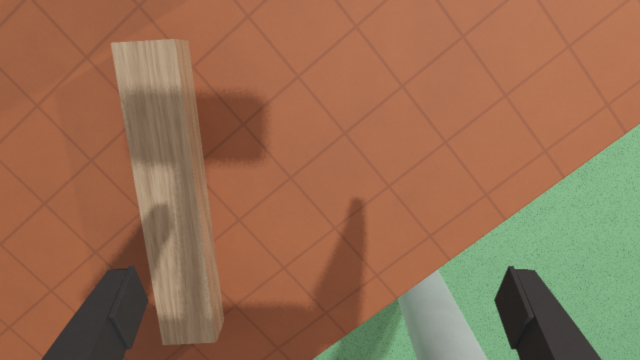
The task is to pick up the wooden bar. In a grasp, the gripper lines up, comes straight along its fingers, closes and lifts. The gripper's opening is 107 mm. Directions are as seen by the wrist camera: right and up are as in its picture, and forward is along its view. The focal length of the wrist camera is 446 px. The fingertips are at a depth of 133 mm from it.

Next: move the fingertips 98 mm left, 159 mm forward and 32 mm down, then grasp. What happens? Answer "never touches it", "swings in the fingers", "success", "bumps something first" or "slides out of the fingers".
success

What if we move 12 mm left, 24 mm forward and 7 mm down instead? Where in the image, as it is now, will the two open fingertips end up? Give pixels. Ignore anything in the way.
[135, 287] and [438, 287]

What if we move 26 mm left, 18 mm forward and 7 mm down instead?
[87, 291] and [403, 291]

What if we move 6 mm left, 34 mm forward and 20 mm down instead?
[162, 314] and [446, 314]
